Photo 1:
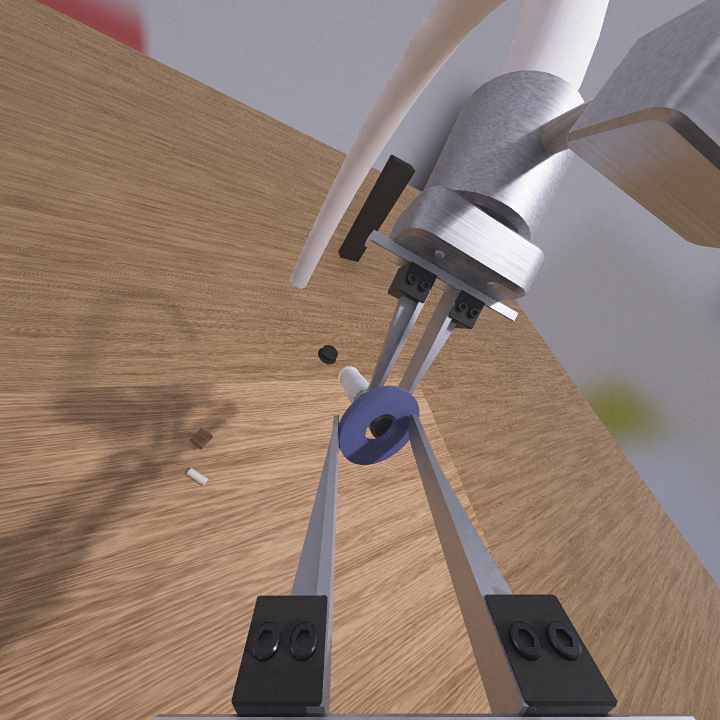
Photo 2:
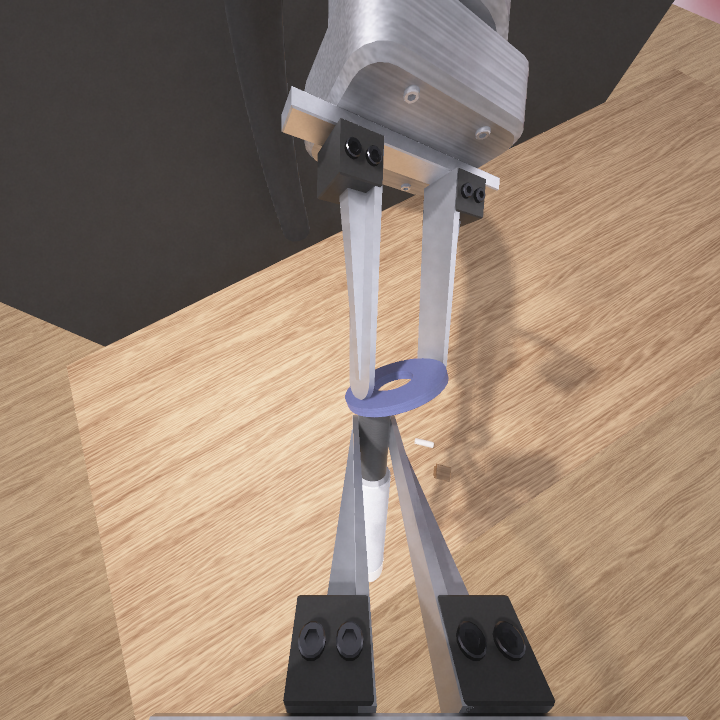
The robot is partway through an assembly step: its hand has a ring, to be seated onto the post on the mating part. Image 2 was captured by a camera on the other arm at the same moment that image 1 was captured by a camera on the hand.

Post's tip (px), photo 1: [385, 428]
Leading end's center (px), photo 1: [377, 424]
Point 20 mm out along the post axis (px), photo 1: [396, 445]
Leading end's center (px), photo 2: [395, 388]
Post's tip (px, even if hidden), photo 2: [375, 401]
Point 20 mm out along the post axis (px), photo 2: [377, 362]
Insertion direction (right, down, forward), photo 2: [0.00, 0.91, 0.41]
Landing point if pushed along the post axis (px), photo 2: [394, 404]
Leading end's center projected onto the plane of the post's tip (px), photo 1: [373, 418]
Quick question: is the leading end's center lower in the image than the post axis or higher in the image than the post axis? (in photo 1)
Higher
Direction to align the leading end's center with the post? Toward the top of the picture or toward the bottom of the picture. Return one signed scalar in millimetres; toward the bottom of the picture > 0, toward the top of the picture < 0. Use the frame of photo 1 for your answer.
6.4
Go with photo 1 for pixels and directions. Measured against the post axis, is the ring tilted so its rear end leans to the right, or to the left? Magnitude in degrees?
Right, 15°
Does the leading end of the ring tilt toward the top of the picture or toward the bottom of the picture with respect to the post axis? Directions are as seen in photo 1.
Up
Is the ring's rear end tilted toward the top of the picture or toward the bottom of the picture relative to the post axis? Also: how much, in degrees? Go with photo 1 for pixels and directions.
Down, 15°
